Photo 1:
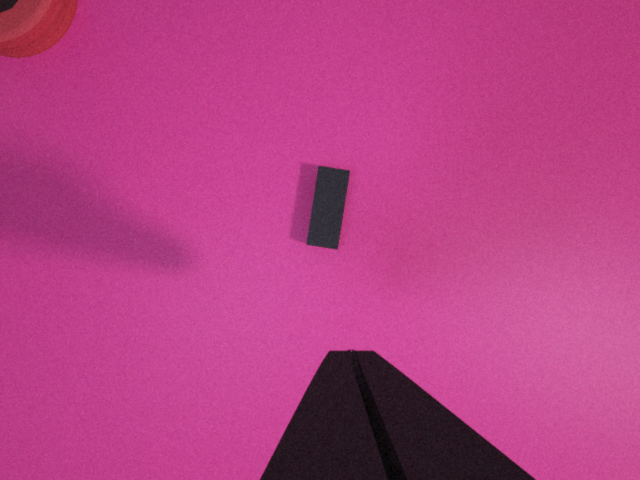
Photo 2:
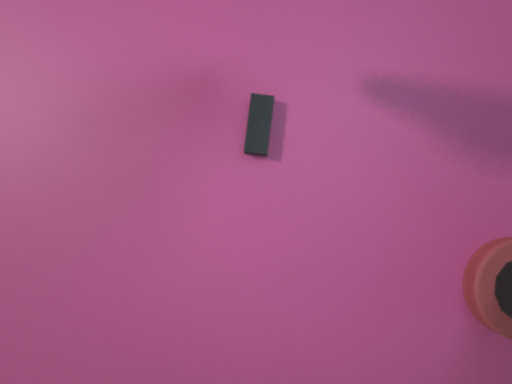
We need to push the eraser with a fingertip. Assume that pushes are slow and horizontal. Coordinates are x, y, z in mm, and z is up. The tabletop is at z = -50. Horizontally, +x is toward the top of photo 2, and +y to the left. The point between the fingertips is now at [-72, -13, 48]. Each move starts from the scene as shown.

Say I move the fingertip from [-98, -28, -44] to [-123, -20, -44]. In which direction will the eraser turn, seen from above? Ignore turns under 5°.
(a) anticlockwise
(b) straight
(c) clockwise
a

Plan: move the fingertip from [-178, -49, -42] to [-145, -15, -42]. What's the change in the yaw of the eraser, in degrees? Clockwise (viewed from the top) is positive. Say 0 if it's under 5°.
50

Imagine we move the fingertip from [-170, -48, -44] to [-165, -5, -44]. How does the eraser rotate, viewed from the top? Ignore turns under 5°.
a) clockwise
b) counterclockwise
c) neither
a

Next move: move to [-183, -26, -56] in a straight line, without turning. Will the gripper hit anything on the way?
Yes

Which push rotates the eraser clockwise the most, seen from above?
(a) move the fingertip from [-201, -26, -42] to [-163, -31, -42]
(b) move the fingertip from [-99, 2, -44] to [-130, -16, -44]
(b)

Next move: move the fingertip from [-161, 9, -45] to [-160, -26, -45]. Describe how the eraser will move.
It slides, and turns counterclockwise by about 40° (seen from above).

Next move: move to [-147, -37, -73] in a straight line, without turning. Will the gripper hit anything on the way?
Yes

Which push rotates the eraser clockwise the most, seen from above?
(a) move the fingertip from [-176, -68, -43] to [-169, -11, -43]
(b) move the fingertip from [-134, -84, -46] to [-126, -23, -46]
(a)
